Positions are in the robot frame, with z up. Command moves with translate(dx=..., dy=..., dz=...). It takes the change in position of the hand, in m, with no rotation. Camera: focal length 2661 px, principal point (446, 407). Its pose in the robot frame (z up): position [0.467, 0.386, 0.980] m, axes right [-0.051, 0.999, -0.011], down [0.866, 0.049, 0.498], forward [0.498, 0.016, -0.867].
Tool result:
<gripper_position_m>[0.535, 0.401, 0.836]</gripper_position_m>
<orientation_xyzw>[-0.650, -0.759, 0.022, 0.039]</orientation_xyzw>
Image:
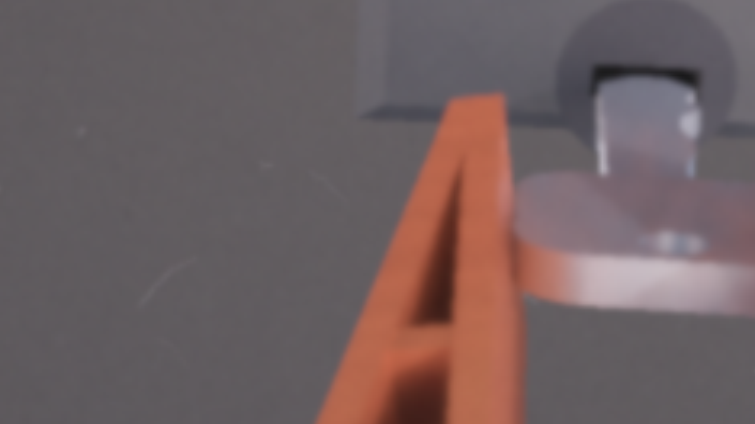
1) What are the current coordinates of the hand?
[0.535, 0.401, 0.836]
